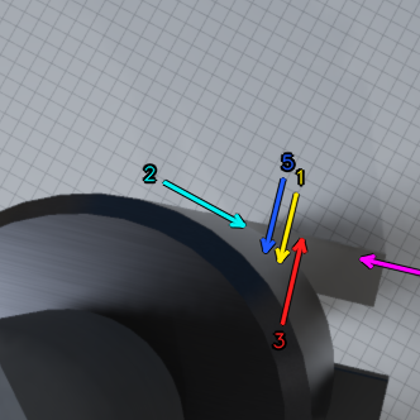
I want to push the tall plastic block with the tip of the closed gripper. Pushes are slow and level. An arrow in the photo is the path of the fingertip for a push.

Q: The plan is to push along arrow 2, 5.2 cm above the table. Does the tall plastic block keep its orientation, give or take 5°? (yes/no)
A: yes
